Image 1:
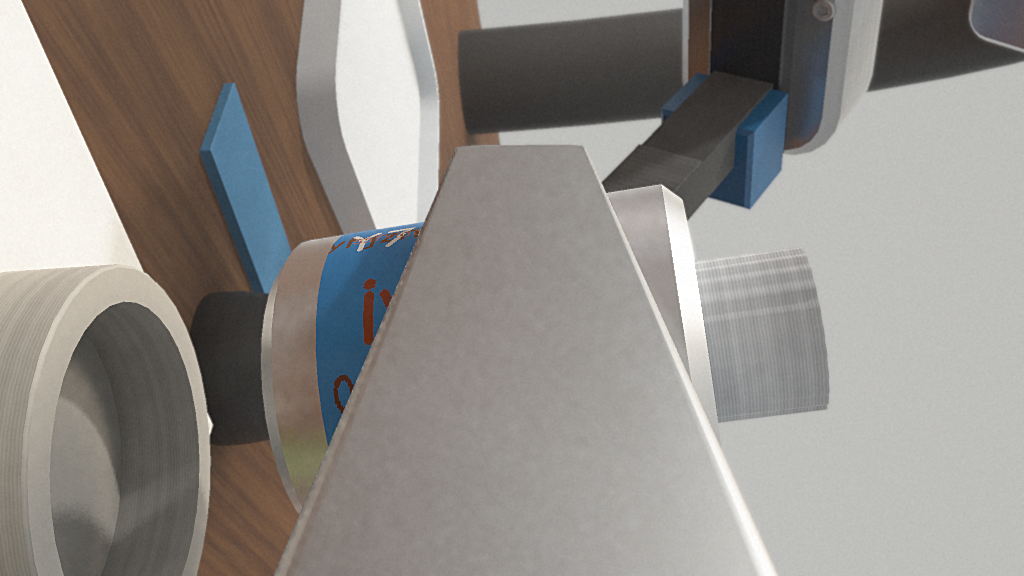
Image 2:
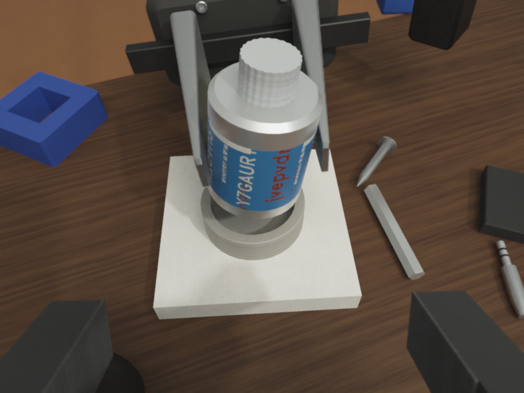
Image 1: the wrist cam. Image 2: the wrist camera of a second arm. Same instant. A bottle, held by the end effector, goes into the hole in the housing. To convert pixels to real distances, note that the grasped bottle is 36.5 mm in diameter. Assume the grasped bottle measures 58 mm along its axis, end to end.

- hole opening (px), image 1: (136, 466)
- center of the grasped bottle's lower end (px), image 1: (318, 394)
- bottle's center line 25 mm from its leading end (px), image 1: (523, 366)
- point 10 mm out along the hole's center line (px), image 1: (221, 461)
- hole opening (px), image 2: (252, 199)
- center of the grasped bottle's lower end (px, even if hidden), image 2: (253, 184)
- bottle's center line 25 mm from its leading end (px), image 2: (260, 137)
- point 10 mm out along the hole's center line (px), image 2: (251, 184)
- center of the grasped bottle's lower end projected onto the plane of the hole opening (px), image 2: (255, 214)
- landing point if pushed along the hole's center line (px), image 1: (154, 403)

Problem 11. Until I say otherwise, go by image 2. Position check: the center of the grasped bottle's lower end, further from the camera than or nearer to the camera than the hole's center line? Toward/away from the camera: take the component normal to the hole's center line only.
nearer

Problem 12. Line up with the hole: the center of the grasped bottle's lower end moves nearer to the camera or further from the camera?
further

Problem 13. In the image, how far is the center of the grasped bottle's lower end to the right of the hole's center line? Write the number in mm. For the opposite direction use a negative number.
0.8

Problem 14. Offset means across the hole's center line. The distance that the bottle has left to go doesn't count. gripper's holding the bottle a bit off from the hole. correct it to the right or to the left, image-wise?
to the left

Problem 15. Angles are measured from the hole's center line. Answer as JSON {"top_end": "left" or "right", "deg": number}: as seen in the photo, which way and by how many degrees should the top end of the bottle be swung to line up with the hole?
{"top_end": "left", "deg": 6.8}

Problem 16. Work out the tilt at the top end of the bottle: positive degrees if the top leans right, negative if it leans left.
+6.8°

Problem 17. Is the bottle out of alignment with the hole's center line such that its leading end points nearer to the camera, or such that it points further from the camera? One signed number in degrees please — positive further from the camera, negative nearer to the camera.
-0.6

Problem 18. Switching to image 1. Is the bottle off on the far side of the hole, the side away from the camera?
Yes

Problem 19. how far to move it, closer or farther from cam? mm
closer, 5.1 mm

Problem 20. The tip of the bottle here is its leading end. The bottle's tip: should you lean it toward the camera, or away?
toward

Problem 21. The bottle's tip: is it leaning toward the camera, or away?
away
